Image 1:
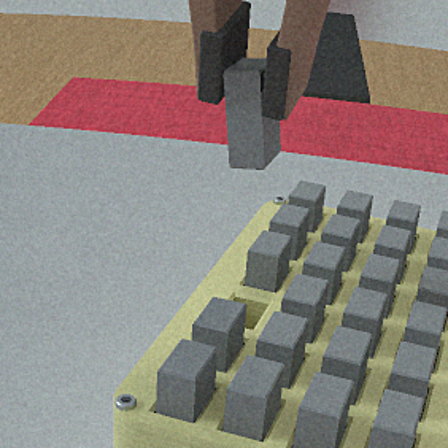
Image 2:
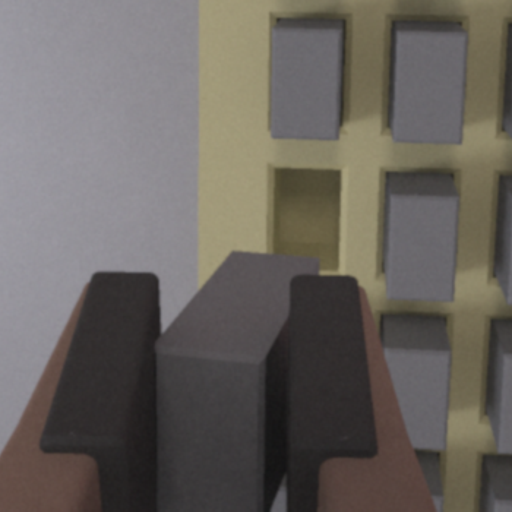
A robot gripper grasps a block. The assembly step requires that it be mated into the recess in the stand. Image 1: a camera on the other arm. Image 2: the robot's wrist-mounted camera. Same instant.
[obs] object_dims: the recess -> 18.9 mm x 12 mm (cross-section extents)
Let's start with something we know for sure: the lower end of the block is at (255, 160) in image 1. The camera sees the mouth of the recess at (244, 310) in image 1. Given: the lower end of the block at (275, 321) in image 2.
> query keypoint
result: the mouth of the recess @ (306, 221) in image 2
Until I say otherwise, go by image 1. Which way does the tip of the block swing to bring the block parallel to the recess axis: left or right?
left

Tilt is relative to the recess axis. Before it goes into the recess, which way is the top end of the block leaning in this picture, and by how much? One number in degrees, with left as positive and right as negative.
8°

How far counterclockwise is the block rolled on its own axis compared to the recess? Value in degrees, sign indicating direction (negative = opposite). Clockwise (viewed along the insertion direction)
0

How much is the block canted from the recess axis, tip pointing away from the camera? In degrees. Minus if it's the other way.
-2

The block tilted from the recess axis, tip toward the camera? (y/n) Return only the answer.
yes

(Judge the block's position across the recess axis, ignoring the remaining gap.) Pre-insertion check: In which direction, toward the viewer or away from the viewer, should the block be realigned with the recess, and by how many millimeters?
Toward the viewer, 2.8 mm
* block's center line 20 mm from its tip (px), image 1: (252, 97)
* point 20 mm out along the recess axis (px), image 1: (249, 256)
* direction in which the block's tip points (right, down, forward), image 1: [0.07, 0.86, 0.50]
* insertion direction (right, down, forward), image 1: [-0.05, 0.84, 0.54]
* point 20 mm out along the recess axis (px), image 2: (300, 258)
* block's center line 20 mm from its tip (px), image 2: (234, 392)
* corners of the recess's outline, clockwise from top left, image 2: (273, 168), (341, 171), (338, 273), (272, 270)
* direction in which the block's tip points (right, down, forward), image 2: [0.21, -0.18, 0.96]
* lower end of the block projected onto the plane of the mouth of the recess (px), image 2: (299, 207)
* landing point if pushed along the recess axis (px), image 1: (242, 305)

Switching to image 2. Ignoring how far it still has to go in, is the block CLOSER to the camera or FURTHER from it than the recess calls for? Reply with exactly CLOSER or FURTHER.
CLOSER

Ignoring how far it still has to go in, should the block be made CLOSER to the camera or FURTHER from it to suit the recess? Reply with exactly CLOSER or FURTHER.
FURTHER
